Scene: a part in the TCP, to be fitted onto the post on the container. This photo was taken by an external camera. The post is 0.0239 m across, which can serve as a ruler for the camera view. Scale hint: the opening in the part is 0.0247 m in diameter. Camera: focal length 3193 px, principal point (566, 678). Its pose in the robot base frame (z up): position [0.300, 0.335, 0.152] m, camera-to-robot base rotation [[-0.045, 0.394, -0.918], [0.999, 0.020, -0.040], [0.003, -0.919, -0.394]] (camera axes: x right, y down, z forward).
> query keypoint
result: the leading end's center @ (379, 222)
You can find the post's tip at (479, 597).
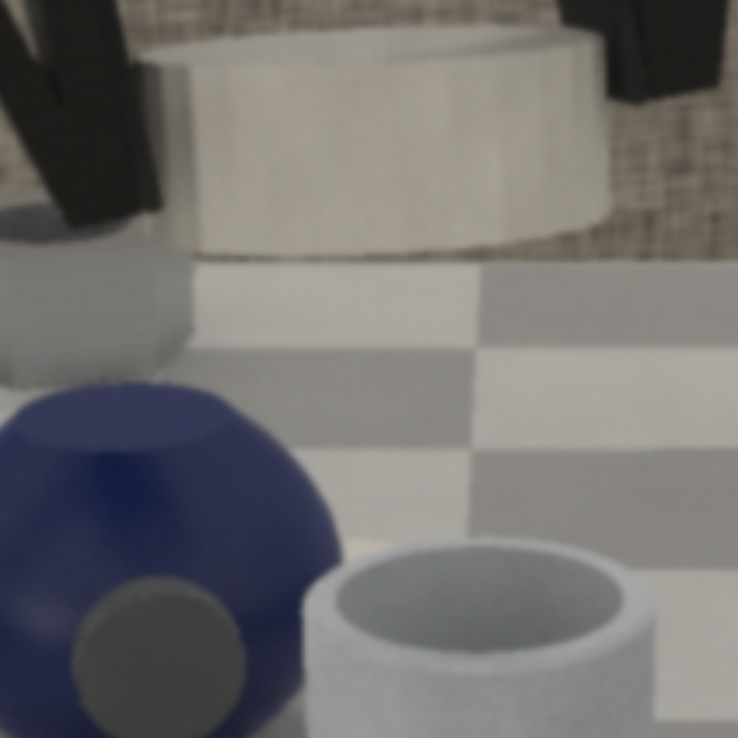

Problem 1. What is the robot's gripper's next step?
Swing the part's back end 2 degrees right and 8 degrees toward the camera, pivoting on its leading end. Move the part 6.3 mm right and 1.2 mm away from the camera. Then slide it straight on.
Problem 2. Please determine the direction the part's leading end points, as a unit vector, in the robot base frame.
[0.13, 0.05, -0.99]
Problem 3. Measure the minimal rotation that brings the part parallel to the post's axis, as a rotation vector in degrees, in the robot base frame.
[-3, 7, 0]
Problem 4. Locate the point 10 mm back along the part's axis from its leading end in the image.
(369, 63)
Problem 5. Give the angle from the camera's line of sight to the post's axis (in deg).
68 degrees
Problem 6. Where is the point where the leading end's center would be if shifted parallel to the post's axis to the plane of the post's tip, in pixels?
(386, 605)
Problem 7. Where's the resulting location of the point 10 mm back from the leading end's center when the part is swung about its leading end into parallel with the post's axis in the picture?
(375, 66)
